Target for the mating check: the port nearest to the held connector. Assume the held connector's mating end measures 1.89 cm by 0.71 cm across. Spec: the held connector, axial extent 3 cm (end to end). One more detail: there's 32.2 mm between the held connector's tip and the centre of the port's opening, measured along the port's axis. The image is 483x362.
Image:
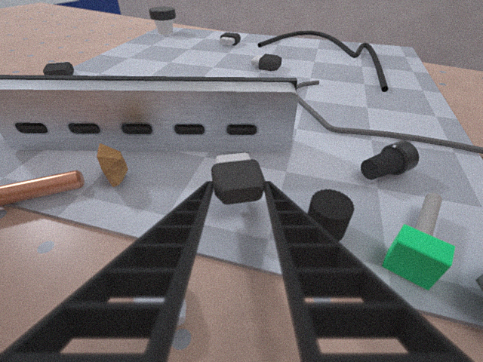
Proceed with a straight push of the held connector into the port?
Not yet. Swing the held connector's rear end 10° left, pivoting on its leading end. Shift the held connector 5.2 mm right and 0.6 mm away from the camera. Then slide it straight in.

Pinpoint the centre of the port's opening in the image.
x=241, y=129

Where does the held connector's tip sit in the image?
x=232, y=159

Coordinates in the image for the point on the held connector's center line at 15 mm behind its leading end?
x=236, y=176

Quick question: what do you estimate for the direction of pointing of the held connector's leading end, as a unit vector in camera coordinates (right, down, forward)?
[-0.18, -0.64, 0.75]

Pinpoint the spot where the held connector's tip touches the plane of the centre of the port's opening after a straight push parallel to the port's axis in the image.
x=233, y=128

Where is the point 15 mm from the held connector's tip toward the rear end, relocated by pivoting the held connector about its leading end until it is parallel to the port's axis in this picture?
x=231, y=176
